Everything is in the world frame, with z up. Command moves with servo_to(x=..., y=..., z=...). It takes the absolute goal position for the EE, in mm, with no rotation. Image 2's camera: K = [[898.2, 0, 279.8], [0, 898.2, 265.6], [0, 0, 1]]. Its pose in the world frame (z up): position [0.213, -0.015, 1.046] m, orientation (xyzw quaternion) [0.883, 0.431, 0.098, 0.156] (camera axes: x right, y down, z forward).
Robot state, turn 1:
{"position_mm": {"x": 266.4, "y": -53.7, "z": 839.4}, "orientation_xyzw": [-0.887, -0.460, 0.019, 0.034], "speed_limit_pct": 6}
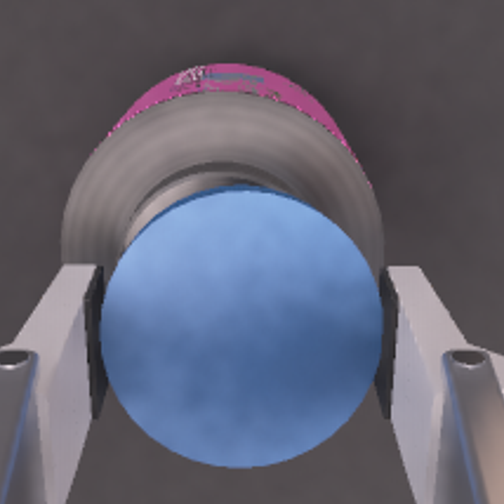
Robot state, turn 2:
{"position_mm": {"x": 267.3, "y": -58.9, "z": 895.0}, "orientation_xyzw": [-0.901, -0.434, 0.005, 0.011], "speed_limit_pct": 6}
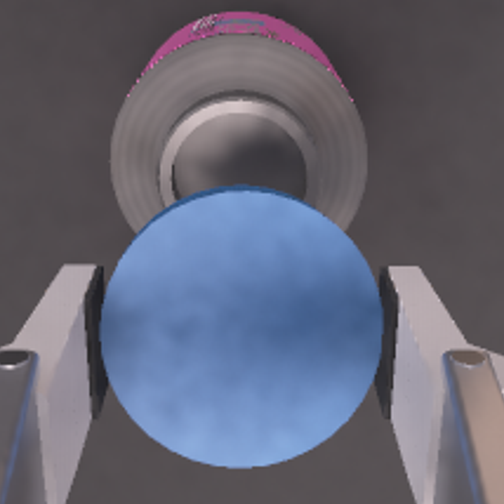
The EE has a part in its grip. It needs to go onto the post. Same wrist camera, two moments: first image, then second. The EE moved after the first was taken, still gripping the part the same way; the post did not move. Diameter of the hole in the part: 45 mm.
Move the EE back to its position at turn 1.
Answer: servo_to(x=266.4, y=-53.7, z=839.4)
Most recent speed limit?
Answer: 6%
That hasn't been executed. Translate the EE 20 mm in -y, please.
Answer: servo_to(x=267.3, y=-78.9, z=895.0)
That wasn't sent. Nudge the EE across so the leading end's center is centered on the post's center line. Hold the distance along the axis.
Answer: servo_to(x=261.0, y=-54.5, z=895.0)
